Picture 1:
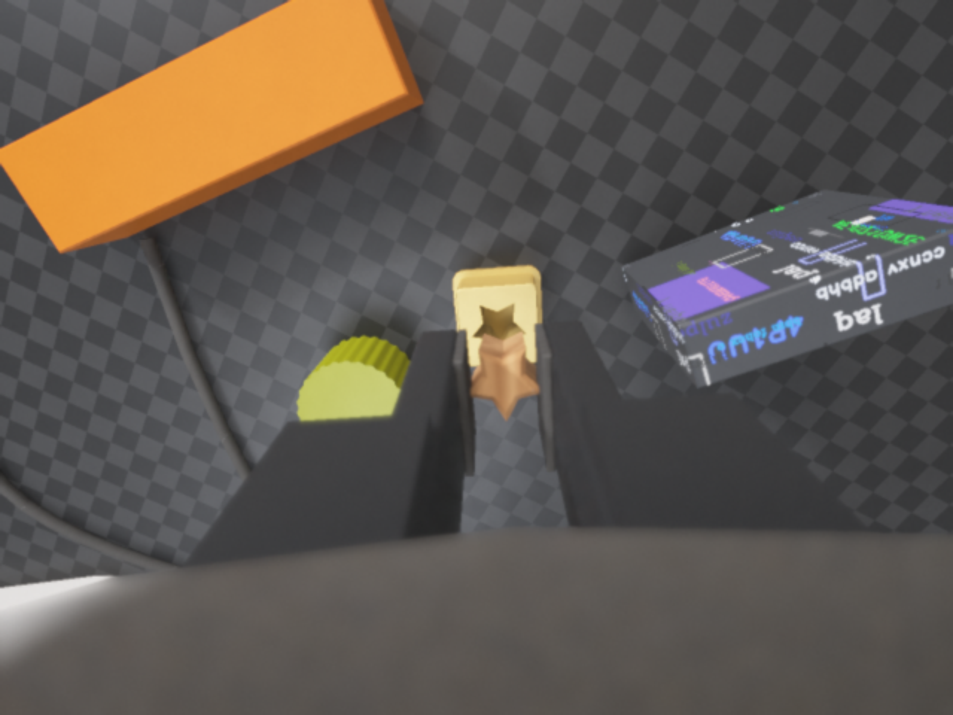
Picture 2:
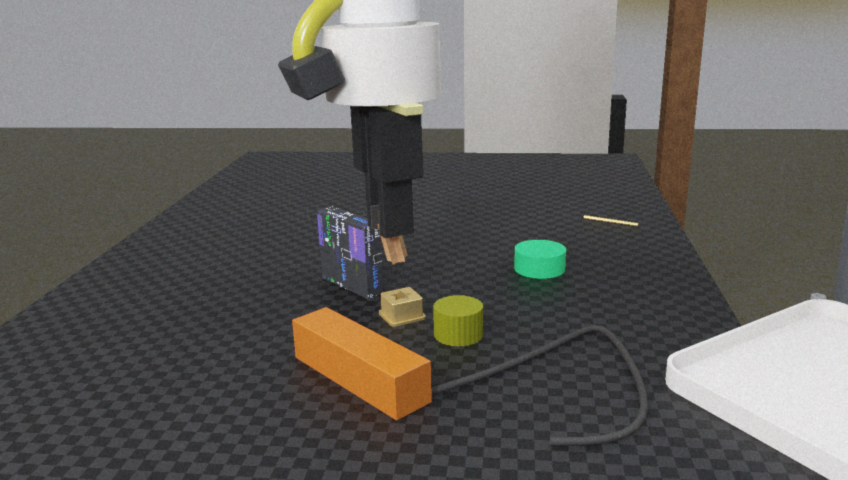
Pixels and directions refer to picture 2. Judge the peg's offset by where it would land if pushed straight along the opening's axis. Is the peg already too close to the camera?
No
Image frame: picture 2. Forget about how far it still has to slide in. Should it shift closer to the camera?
Yes
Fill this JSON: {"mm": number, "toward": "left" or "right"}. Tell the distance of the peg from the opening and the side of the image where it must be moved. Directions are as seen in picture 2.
{"mm": 1.5, "toward": "right"}
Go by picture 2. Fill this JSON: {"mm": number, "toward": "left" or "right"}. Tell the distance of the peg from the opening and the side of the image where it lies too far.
{"mm": 1.5, "toward": "left"}
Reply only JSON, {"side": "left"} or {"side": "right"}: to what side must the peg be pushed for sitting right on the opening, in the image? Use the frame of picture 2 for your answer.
{"side": "right"}
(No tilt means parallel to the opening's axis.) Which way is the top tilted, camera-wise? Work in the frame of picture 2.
Toward the camera.
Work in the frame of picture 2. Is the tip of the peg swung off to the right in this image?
Yes.
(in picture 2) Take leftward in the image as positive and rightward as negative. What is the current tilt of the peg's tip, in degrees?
-12°
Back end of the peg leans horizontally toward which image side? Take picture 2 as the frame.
Left
